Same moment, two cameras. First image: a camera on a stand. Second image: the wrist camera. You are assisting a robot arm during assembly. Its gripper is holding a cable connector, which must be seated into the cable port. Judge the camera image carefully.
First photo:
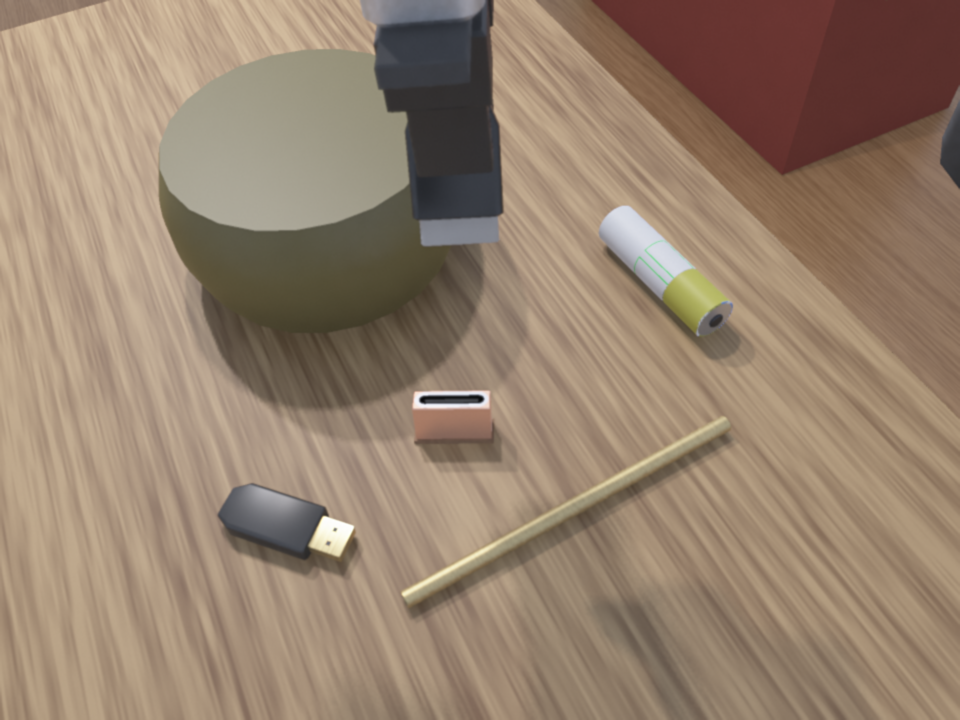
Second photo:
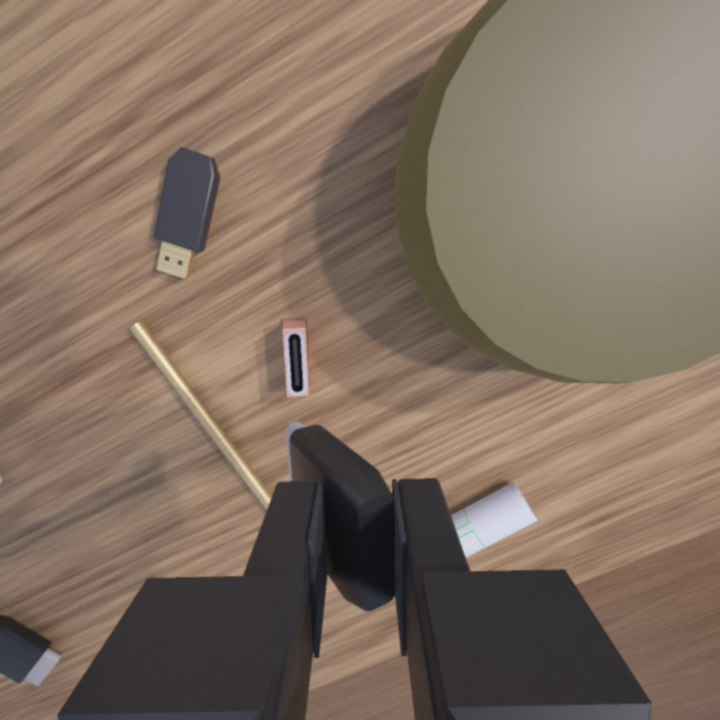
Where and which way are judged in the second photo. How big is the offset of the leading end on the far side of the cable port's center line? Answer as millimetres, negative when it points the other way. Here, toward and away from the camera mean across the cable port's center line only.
7.3
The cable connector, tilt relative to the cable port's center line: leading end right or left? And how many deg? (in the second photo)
22° left
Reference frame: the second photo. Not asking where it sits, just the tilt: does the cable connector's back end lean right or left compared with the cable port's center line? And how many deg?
22° right
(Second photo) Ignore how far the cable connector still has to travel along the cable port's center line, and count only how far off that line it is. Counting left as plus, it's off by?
-1.2 mm
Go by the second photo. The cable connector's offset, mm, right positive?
1.2 mm
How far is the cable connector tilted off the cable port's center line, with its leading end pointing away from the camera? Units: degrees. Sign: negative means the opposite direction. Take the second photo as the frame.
4
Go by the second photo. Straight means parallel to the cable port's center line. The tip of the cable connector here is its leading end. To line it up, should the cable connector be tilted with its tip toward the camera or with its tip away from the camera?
Tilt it 4° with its tip toward the camera.
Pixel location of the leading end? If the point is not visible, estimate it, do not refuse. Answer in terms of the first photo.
(460, 242)
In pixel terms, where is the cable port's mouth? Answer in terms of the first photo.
(451, 399)
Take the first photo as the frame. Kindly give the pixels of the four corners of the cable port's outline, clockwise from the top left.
(419, 394), (484, 394), (484, 404), (418, 404)
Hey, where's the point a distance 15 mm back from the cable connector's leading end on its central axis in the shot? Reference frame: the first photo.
(456, 193)
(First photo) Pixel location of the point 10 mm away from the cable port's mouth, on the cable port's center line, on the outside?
(449, 380)
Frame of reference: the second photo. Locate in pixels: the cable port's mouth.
(296, 363)
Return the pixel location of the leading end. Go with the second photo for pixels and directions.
(296, 465)
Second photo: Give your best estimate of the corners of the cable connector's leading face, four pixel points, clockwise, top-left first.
(285, 424), (302, 420), (307, 504), (291, 509)
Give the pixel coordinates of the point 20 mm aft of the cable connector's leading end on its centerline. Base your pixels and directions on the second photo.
(330, 502)
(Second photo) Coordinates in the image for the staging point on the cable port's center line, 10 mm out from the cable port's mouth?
(295, 370)
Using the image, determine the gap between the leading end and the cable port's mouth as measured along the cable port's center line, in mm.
69.4
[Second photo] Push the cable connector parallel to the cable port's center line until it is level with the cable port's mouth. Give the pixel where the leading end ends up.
(298, 381)
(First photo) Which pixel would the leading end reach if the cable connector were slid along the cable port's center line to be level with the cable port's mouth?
(471, 398)
